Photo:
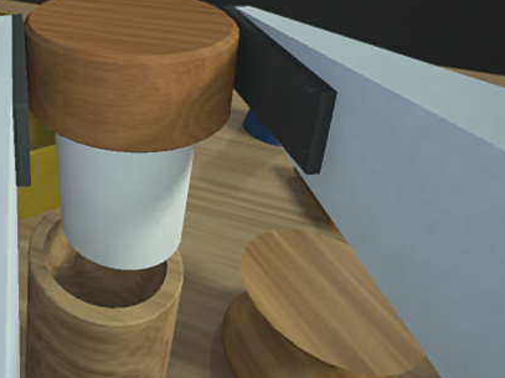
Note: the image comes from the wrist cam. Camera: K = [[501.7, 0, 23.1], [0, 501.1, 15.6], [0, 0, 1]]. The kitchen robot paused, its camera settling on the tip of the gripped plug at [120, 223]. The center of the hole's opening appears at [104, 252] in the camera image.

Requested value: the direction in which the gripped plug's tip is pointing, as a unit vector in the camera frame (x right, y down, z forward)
[0.03, 0.95, 0.32]

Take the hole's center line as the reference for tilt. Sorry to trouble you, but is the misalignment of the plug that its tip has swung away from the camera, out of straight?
No

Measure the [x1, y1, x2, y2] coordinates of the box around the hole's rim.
[43, 208, 167, 308]

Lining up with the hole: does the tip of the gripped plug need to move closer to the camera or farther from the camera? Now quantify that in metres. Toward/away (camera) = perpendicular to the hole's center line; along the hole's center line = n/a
Farther, 0.0036 m

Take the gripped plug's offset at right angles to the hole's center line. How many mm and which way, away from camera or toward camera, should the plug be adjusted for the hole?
3.6 mm away from the camera.

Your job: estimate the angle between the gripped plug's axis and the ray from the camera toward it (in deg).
49°

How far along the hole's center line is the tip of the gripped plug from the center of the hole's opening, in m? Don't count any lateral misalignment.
0.0129 m

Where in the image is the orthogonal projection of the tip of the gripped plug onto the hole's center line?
[108, 209]

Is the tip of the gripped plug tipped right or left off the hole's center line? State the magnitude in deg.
Right, 3°

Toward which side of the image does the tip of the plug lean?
Right

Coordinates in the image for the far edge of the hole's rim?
[109, 209]

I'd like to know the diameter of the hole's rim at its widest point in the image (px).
126 px

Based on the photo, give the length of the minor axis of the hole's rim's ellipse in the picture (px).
96 px

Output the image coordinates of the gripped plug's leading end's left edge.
[62, 215]

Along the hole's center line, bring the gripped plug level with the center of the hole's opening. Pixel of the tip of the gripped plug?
[115, 267]
